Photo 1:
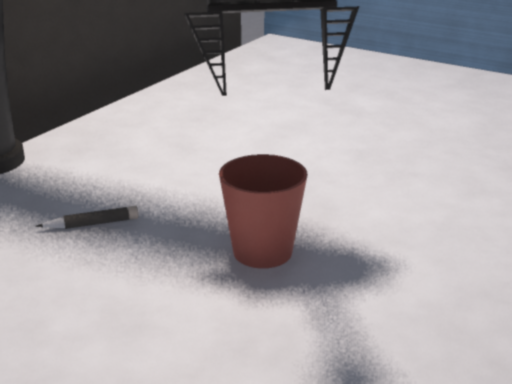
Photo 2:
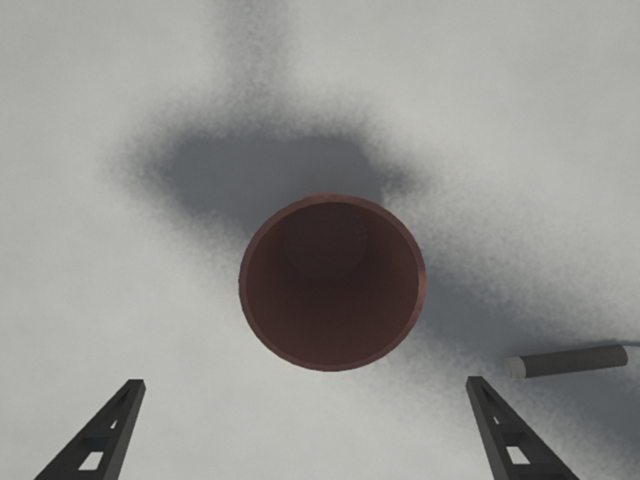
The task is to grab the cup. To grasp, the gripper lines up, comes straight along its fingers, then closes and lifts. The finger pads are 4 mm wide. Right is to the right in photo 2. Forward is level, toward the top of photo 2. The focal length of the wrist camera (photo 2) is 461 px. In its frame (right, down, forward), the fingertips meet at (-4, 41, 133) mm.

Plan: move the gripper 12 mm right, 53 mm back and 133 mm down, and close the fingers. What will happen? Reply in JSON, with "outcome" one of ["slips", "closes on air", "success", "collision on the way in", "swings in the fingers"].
{"outcome": "closes on air"}

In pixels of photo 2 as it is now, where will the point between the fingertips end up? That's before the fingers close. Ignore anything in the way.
(327, 339)
